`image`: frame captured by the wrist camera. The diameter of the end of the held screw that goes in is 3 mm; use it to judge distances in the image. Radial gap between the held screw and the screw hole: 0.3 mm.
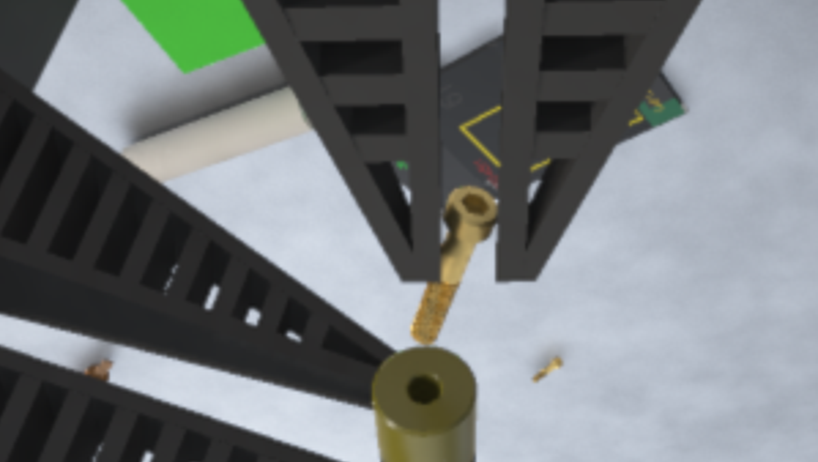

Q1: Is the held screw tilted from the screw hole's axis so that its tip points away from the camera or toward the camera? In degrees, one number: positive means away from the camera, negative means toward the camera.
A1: -4
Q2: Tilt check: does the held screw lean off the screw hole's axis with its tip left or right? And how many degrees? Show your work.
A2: Tip at (423, 334)
10 mm back along its center line: (452, 262)
If it were straight, that would be at (420, 266)
The difference has a component of 32.3 px right
At about 10.8 px/mm, that's 32.3 / 10.8 = 3.0 mm
Its rear end leans asin(3.0 / 10) = 17° that way, so its tip points left
Final answer: Left, 17°
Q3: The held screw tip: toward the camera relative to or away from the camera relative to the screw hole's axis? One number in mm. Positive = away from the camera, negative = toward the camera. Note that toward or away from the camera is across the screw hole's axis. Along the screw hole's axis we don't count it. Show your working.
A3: Tip at (423, 334), screw hole at (424, 388)
Gap along the axis ≈ 6.0 mm
Pushed straight in, it lands at (425, 369)
Its miss has a component of 18.8 px away from the camera
Scale that way ≈ 8.17 px/mm
Offset = 18.8 / 8.17 = 2.3 mm
Final answer: +2.3
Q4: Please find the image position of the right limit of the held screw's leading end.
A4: (437, 336)
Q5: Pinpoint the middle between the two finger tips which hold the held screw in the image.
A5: (468, 265)
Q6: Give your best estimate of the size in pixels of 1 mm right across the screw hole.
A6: 9.5
